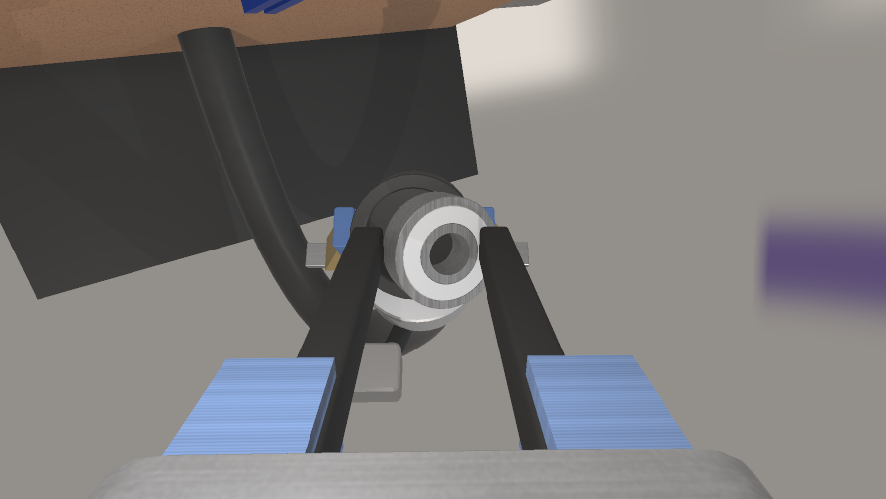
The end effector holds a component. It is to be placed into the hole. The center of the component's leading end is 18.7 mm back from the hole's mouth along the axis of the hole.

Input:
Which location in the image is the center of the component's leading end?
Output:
(434, 245)
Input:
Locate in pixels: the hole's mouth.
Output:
(413, 238)
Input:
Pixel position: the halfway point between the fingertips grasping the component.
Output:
(431, 244)
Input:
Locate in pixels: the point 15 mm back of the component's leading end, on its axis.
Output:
(449, 254)
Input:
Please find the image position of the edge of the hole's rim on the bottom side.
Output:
(414, 286)
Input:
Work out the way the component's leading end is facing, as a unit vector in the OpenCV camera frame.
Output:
[-0.41, -0.22, 0.88]
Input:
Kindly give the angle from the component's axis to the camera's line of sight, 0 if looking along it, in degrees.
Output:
27°
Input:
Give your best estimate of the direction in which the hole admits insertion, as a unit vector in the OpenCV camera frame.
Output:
[-0.03, -0.22, 0.97]
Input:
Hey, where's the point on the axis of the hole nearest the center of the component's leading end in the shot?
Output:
(412, 248)
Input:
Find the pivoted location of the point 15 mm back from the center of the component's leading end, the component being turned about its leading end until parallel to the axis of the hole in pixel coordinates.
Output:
(434, 254)
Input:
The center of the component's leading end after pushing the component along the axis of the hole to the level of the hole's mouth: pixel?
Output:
(433, 236)
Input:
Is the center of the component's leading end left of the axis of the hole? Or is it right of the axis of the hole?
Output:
right
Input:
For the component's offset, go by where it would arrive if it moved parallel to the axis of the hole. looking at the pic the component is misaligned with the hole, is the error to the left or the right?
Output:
to the right
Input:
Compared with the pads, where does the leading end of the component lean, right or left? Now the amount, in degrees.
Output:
left, 23°
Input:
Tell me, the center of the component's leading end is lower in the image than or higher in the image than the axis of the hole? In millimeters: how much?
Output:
higher, 1 mm
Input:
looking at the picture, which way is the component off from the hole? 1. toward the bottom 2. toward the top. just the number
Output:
2
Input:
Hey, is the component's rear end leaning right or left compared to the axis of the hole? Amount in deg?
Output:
right, 23°
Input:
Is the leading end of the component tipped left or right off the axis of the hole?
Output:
left
